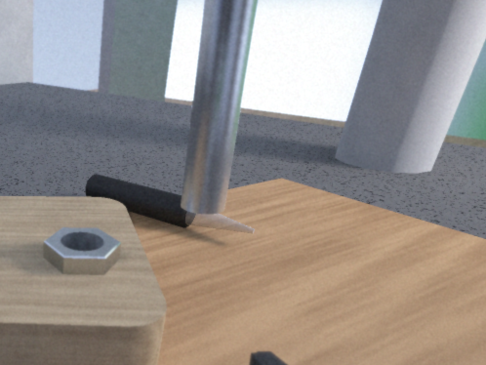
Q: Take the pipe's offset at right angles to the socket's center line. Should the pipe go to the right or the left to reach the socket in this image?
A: The left
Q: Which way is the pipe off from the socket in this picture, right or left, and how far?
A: Right, 35.7 mm
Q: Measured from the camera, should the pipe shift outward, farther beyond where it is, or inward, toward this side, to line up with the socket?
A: Inward
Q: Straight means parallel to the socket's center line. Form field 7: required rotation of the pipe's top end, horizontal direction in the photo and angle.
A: Right, 2°
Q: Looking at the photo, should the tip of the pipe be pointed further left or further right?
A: It should be pointed further left.
